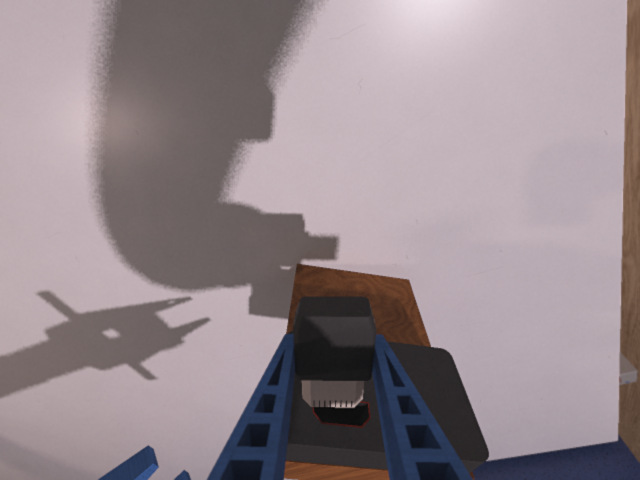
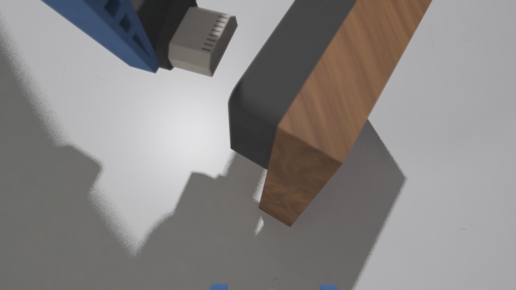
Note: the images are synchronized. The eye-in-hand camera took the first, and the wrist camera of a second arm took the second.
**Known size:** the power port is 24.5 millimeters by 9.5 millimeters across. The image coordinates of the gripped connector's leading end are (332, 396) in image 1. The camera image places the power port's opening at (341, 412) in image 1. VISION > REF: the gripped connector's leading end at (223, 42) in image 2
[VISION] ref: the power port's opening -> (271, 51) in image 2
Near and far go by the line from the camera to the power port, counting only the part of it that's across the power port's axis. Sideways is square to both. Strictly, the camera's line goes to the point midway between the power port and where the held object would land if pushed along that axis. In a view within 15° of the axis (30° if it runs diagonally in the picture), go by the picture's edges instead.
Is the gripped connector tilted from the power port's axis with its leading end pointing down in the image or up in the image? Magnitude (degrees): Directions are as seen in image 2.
up, 14 deg
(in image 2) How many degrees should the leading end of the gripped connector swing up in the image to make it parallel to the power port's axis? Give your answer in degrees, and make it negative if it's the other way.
-14
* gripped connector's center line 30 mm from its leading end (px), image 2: (150, 25)
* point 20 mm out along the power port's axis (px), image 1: (351, 388)
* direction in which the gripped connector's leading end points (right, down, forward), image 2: [0.92, 0.29, -0.26]
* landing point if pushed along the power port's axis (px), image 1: (325, 414)
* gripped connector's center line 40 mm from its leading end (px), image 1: (334, 316)
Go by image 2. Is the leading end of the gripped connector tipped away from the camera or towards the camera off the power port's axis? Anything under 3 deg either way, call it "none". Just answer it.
towards
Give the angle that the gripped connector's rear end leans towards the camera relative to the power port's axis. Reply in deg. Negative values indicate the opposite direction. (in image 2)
-5
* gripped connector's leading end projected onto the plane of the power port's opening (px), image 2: (261, 63)
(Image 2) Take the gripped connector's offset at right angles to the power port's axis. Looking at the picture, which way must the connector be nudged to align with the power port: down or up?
Up
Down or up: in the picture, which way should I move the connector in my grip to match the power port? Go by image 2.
up
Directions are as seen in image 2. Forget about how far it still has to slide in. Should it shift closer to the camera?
No
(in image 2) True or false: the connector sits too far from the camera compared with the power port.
False
